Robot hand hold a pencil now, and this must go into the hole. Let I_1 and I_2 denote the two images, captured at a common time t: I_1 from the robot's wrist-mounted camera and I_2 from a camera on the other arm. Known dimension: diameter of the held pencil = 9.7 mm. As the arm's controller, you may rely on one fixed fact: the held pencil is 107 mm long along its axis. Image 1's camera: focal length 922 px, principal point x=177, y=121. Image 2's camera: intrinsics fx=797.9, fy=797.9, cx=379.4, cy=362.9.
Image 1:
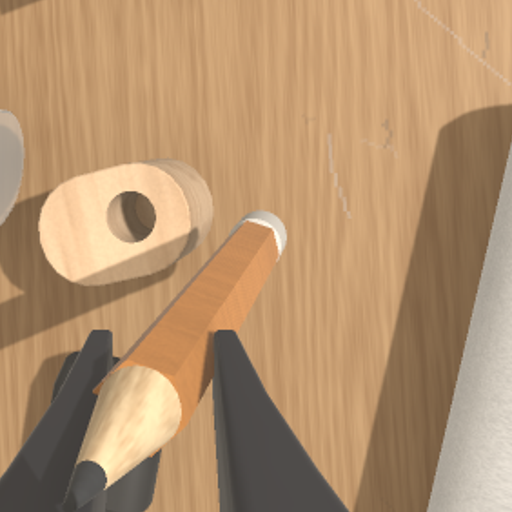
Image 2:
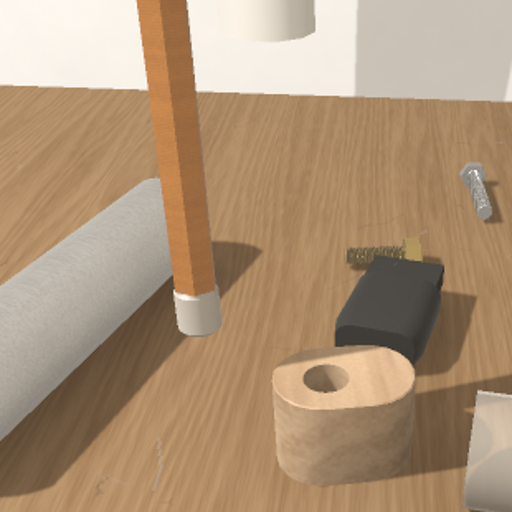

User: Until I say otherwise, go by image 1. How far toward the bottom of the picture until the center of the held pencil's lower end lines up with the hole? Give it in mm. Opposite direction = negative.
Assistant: -1.6

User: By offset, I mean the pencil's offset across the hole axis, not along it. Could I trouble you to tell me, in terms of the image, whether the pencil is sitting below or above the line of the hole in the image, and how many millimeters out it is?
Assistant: Below, 1.6 mm

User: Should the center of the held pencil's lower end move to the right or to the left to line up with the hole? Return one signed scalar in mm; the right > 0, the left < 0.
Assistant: -28.6

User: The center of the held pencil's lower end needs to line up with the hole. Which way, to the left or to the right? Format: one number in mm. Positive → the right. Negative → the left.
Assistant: -28.6

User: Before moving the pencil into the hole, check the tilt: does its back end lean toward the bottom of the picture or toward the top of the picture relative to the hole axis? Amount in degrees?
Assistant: 4° down
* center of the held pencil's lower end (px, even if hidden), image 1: x=261, y=235
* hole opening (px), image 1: x=130, y=216
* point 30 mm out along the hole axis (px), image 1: x=81, y=235
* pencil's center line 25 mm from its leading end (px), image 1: x=240, y=265
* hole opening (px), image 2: x=326, y=378
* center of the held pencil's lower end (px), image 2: x=200, y=328
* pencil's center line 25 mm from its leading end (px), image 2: x=188, y=224
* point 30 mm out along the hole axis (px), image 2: x=324, y=263
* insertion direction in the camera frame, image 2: [-0.03, 0.80, 0.59]
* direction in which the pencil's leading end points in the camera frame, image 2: [-0.02, 0.84, 0.54]
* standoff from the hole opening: 10.2 mm
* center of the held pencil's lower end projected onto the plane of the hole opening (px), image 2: x=205, y=365
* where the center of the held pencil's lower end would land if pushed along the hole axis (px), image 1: x=269, y=228

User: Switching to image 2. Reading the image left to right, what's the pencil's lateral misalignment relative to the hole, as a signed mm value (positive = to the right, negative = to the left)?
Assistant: -27.3 mm
